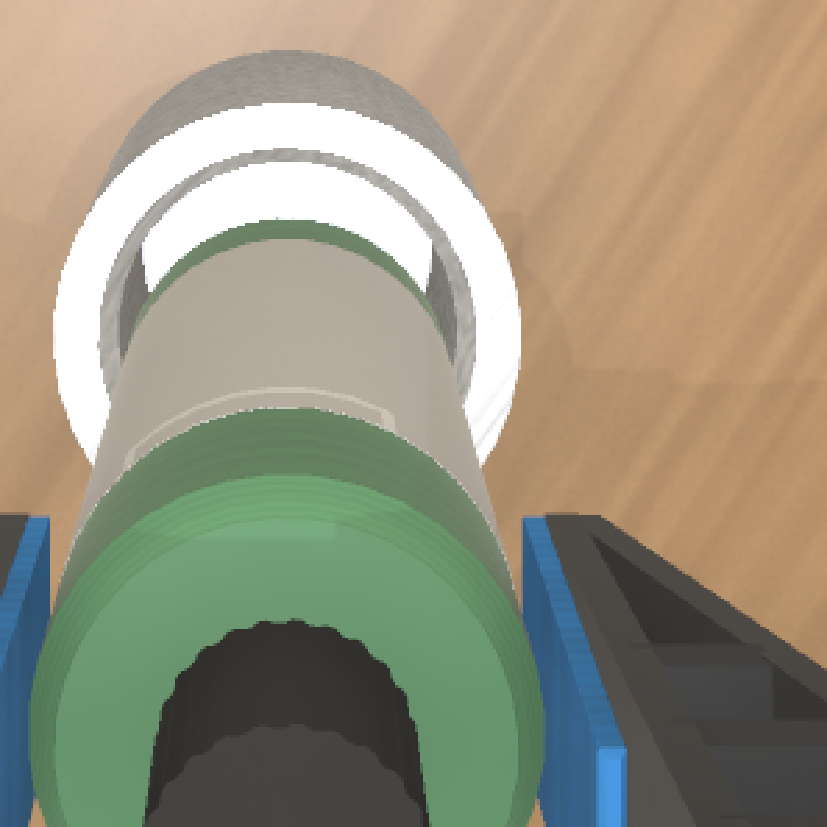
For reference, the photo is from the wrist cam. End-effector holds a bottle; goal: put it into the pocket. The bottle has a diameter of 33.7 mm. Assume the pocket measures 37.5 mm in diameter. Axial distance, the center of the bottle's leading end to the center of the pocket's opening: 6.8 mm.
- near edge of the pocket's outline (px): x=287, y=166
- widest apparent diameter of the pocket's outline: 342 px
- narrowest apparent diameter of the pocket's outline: 339 px
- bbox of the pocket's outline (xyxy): [116, 166, 458, 508]
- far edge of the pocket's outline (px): x=287, y=508
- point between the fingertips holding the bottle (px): x=286, y=625
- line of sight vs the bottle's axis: 19°
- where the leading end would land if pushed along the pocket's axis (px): x=287, y=351
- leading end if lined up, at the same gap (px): x=287, y=358
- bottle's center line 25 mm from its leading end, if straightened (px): x=287, y=469

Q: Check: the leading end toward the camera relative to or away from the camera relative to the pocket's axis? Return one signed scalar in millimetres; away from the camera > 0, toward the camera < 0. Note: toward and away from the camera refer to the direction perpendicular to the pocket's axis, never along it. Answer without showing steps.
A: 2

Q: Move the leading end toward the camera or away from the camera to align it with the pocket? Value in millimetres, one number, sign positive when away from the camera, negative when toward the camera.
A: -2
